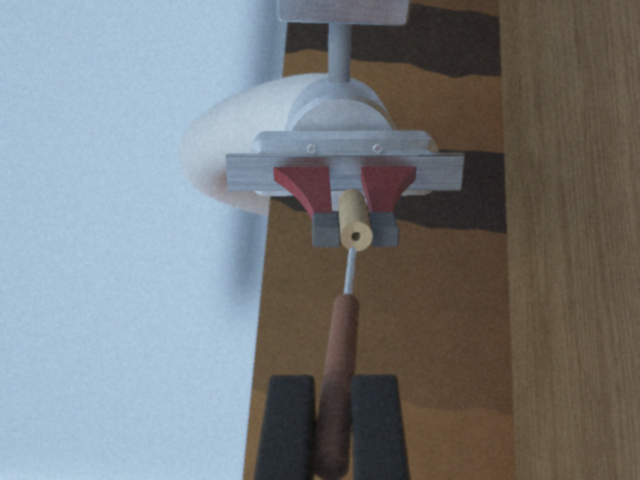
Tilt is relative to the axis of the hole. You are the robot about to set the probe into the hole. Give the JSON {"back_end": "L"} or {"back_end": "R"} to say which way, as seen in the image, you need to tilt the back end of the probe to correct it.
{"back_end": "R"}
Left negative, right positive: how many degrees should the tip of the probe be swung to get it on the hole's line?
-5°
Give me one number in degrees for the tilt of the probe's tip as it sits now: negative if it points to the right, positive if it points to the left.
-5°
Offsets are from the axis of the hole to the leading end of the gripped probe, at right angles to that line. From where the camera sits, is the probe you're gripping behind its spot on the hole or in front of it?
In front
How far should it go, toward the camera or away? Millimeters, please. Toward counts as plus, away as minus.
-1.7 mm
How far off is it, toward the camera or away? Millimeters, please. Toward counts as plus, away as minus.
+1.7 mm
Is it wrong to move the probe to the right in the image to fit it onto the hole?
No
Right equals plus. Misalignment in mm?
-1.7 mm
